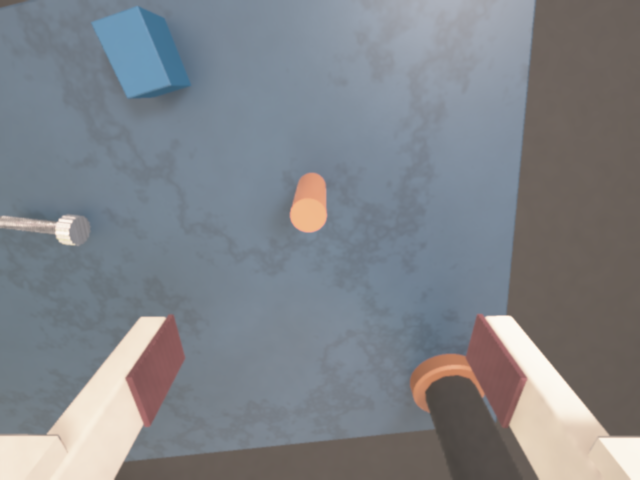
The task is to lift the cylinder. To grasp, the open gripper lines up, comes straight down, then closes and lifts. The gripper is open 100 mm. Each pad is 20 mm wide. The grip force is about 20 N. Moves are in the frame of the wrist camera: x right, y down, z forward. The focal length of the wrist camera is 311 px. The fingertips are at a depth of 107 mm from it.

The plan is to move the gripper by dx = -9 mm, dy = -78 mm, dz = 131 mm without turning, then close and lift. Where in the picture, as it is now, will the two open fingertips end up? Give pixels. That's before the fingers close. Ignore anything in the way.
(244, 181) and (375, 180)

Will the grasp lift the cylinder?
No.
